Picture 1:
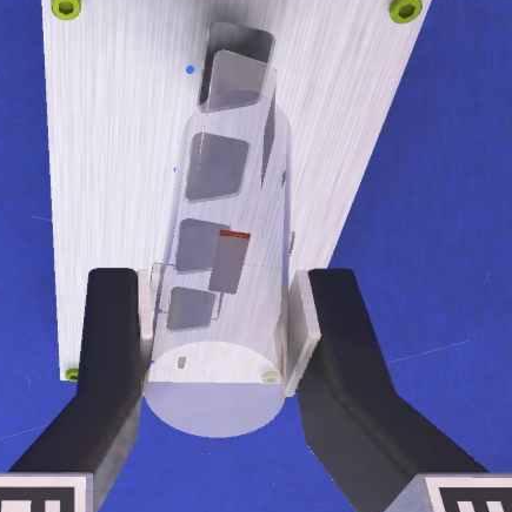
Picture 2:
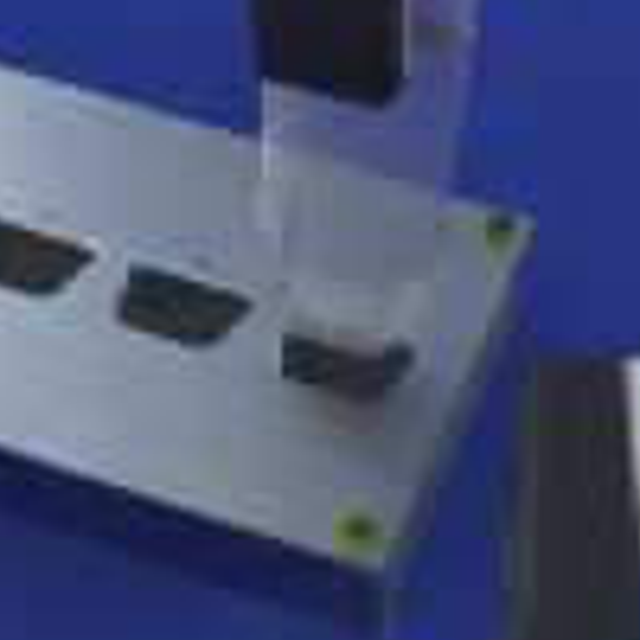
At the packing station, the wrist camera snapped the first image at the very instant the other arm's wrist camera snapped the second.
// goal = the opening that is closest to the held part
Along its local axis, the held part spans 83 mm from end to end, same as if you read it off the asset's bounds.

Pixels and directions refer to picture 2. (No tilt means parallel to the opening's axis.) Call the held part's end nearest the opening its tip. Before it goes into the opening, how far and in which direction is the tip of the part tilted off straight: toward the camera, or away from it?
9° toward the camera
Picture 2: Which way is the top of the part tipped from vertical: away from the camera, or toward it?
away
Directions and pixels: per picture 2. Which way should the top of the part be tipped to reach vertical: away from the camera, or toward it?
toward
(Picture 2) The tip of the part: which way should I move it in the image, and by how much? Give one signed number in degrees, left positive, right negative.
-3°
